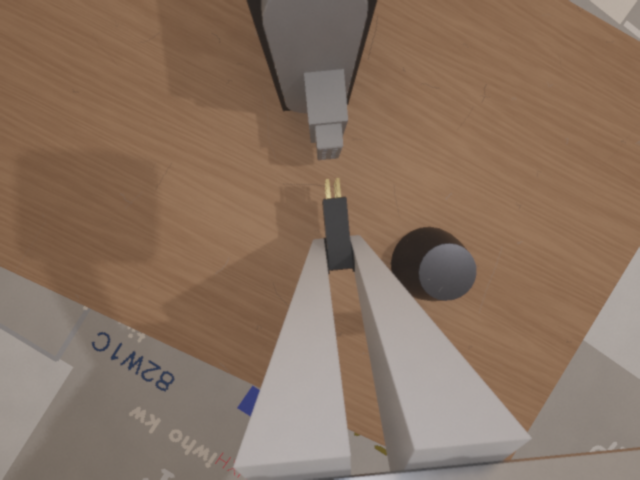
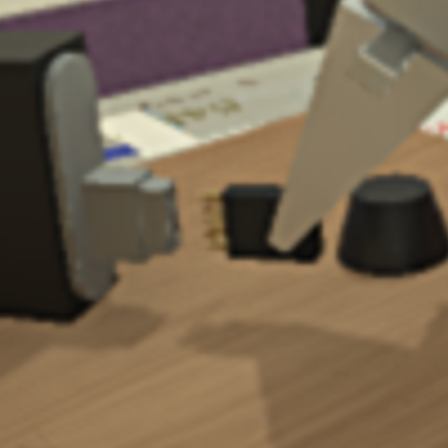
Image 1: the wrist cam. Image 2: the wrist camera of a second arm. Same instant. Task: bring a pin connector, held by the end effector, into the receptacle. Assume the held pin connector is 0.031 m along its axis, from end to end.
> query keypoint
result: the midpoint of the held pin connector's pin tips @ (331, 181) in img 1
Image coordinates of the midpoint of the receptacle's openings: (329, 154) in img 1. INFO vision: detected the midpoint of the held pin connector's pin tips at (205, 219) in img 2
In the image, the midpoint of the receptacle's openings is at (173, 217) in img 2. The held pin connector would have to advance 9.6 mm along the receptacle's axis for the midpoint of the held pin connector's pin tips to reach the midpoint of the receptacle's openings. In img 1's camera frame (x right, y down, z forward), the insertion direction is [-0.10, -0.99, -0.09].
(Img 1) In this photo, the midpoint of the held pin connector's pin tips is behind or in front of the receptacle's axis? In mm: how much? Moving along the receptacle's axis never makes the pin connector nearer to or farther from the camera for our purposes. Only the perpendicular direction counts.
0 mm

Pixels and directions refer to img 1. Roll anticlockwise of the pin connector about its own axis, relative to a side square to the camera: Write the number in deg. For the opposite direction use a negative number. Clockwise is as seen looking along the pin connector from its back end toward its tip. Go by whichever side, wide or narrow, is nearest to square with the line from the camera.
-3.6

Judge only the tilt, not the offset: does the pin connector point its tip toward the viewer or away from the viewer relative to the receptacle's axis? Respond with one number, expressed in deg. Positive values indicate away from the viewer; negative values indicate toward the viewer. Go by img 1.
0.0

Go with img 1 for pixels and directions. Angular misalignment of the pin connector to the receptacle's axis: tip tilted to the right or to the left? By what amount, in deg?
0.1° left

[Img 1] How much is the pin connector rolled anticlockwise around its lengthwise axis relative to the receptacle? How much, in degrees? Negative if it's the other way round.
0.0
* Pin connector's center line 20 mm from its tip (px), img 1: (336, 235)
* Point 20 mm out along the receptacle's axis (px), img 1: (334, 209)
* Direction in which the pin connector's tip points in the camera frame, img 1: [-0.10, -0.99, -0.09]
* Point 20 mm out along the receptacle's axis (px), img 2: (242, 221)
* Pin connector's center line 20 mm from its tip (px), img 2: (276, 223)
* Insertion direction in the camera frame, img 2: [-0.97, 0.00, 0.24]
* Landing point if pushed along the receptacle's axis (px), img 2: (173, 217)
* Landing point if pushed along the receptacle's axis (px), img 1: (329, 154)
